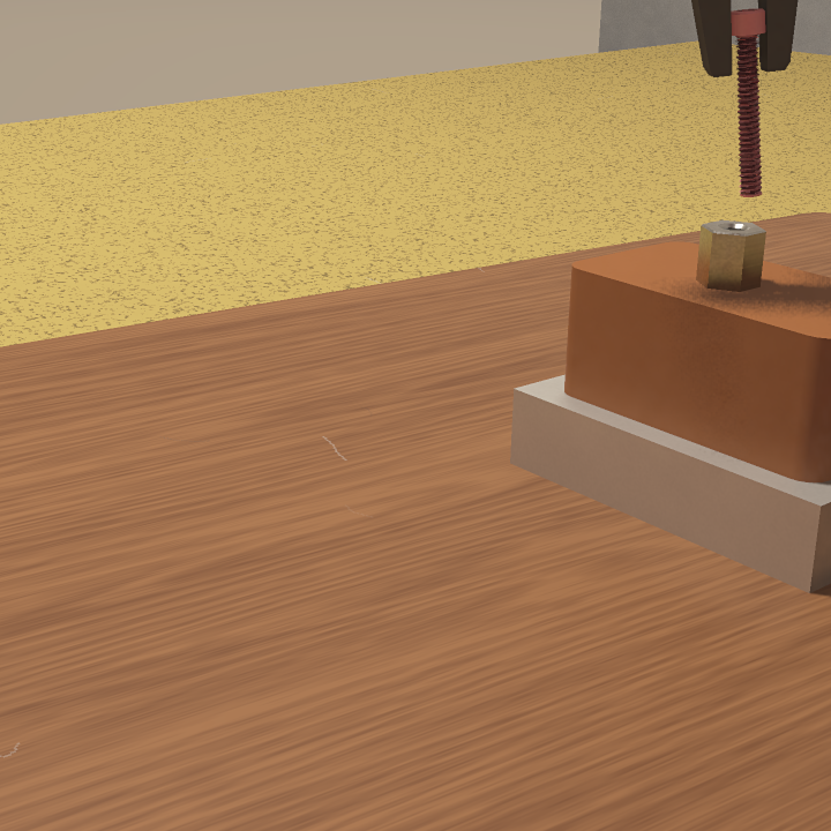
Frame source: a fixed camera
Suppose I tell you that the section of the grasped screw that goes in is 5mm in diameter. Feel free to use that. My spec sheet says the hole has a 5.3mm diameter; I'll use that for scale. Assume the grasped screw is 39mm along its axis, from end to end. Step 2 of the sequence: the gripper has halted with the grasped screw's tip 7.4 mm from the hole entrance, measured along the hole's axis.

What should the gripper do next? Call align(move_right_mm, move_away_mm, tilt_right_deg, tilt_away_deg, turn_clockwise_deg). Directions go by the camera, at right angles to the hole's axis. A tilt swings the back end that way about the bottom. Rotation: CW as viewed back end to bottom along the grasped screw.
align(-3.1, 0.7, 7, -1, 0)
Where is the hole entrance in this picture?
(733, 226)
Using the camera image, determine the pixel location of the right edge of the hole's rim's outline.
(745, 227)
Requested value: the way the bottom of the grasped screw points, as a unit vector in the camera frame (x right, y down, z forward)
[0.10, 0.94, 0.32]
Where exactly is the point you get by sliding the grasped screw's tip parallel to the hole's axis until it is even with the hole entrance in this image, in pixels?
(747, 228)
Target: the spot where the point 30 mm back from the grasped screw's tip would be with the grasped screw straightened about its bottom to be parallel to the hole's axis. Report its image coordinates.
(765, 55)
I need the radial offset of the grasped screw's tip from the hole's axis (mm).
3 mm
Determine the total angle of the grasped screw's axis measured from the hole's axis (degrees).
7°
